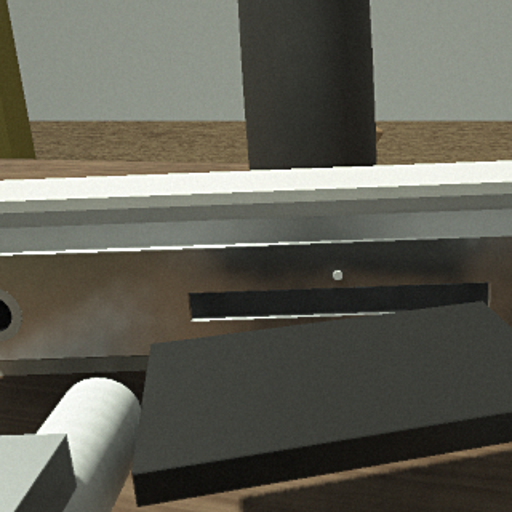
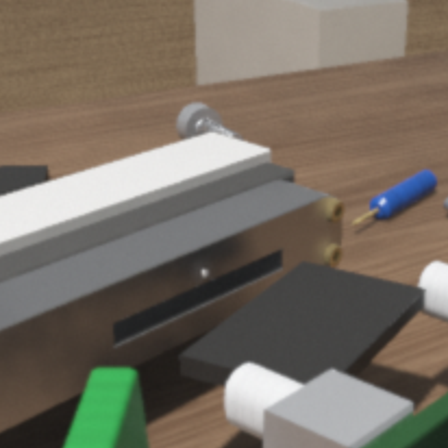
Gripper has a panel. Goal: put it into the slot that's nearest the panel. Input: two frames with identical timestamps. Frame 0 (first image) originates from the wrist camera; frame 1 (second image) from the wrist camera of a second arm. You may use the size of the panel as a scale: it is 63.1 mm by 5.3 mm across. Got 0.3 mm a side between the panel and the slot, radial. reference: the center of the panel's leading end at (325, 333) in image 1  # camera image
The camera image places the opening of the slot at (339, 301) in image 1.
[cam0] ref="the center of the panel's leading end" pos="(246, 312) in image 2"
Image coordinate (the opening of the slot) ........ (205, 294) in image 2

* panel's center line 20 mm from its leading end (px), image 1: (348, 387)
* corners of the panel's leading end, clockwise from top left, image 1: (151, 343), (482, 300), (481, 325), (154, 369)
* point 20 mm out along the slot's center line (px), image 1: (338, 345)
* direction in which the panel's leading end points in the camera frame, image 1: [-0.21, -0.28, 0.94]
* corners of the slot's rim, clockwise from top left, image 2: (113, 324), (282, 249), (282, 268), (115, 346)
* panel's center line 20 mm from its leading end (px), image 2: (316, 330)
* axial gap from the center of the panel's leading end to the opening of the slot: 16.7 mm
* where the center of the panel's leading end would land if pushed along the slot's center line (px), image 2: (198, 293)
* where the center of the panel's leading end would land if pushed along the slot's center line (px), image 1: (327, 298)
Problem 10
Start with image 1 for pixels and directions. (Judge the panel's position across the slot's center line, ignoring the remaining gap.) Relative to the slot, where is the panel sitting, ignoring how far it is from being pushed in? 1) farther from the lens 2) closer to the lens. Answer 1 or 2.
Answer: 2
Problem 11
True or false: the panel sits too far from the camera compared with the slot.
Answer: False
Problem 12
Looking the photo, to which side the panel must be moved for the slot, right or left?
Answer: Right
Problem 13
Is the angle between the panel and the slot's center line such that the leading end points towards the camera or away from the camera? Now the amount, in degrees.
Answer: 2° away
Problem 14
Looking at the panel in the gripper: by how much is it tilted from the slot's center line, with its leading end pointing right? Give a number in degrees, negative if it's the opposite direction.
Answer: -12
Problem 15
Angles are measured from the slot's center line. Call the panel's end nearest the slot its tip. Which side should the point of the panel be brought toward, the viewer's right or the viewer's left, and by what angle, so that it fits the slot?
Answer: The viewer's right, 12°
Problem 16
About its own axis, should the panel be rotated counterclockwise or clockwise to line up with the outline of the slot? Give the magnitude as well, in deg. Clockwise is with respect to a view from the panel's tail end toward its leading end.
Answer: 0°
